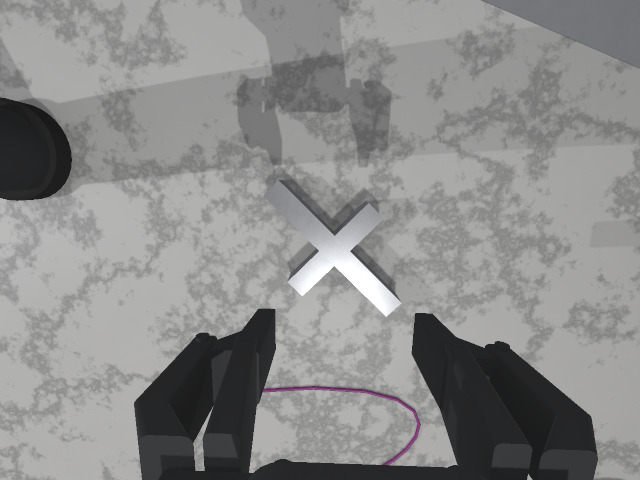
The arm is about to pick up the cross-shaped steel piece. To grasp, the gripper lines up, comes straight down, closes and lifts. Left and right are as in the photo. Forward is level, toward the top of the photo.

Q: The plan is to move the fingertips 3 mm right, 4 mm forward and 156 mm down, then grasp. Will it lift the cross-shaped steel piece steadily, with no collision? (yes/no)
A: yes
